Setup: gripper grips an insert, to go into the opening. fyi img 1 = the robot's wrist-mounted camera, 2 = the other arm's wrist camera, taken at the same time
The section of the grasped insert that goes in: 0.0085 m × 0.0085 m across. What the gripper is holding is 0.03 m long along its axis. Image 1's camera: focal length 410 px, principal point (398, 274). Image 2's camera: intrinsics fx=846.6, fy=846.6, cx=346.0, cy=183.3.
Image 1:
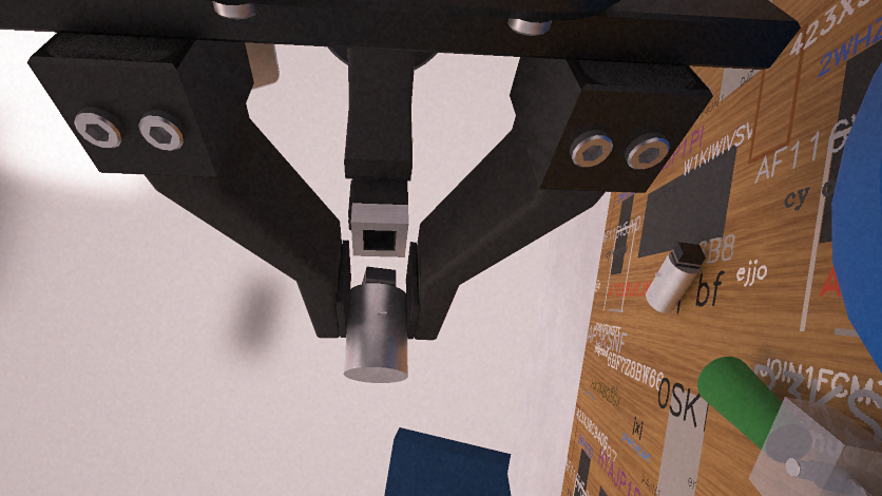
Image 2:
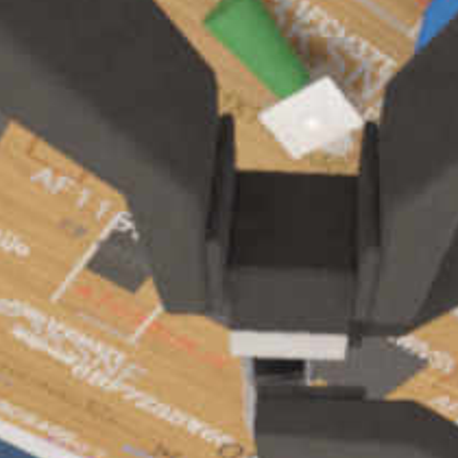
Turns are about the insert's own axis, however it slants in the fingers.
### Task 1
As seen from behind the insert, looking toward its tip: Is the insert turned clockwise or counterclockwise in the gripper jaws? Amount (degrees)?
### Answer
Clockwise, 10°
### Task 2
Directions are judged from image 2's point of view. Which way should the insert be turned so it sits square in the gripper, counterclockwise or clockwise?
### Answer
Clockwise
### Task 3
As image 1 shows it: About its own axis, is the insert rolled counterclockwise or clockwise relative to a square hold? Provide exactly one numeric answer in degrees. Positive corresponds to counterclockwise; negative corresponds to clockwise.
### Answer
-10
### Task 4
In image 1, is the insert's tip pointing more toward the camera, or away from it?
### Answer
Away
